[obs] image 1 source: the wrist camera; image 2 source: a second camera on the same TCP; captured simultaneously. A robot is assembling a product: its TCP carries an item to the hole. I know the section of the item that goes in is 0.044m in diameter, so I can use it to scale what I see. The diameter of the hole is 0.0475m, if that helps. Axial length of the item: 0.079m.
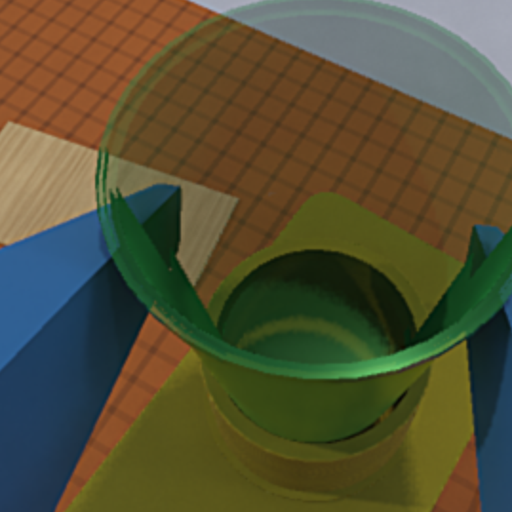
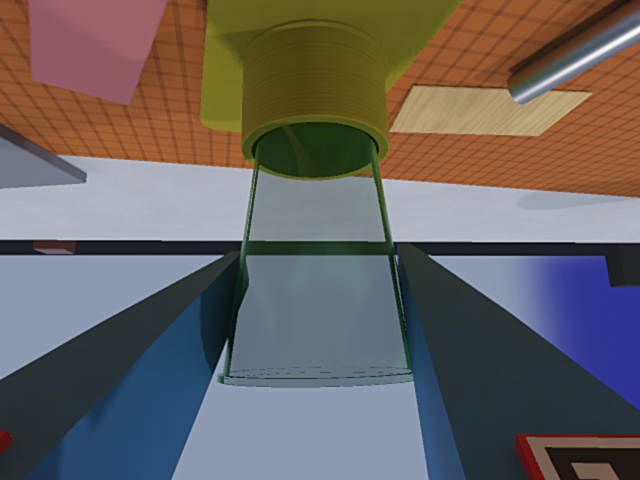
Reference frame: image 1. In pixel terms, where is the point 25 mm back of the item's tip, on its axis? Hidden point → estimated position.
[315, 303]
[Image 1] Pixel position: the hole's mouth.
[316, 339]
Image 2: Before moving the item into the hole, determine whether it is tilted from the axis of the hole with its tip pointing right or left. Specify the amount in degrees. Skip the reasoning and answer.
0°
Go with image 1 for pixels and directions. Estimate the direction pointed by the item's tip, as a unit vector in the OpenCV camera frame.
[-0.03, 0.51, 0.86]
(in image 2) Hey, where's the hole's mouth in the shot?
[315, 153]
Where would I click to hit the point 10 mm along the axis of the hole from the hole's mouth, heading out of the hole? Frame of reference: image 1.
[317, 323]
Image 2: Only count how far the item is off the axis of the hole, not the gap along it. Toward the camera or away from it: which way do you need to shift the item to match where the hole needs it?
Away
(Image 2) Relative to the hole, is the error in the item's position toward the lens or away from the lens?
Toward the lens
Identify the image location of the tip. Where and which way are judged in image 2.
[316, 153]
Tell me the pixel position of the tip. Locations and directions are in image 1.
[313, 344]
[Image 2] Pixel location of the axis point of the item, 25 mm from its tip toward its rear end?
[317, 218]
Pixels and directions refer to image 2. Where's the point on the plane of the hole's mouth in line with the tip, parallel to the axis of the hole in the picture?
[316, 152]
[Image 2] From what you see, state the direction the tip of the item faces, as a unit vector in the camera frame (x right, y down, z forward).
[-0.02, -0.97, 0.25]
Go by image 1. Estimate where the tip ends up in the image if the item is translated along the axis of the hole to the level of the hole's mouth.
[313, 346]
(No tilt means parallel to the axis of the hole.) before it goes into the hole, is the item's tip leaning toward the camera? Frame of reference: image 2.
no
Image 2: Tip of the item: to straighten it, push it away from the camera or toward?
Toward
